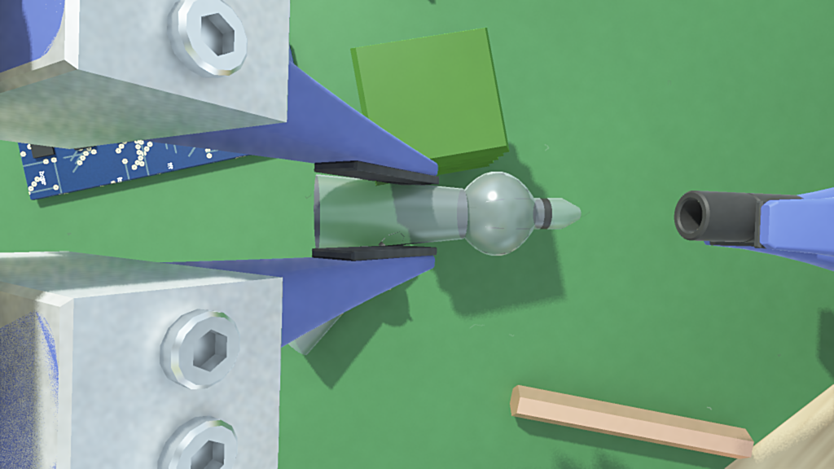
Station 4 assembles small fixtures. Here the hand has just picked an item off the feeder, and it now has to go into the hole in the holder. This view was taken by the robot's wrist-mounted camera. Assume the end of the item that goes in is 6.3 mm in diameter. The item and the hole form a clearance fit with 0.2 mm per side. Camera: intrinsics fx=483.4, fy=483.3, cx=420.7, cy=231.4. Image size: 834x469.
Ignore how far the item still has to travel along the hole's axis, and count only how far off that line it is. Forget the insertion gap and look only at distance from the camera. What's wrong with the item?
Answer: Too far from the camera.

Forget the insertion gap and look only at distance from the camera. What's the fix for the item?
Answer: Move it toward the camera.
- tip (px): (578, 213)
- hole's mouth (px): (689, 215)
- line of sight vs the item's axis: 64°
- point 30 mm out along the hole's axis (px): (548, 210)
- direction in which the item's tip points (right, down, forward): [0.99, -0.01, 0.13]
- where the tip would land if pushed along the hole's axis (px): (671, 216)
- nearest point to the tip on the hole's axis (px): (591, 211)
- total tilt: 2°
